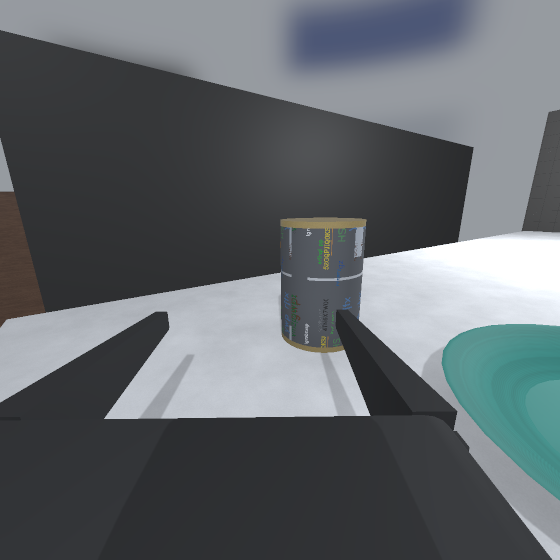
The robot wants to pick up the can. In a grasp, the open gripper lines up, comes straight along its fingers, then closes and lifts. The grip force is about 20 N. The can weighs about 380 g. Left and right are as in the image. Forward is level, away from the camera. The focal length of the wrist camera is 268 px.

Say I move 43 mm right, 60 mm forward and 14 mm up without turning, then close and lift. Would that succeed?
No
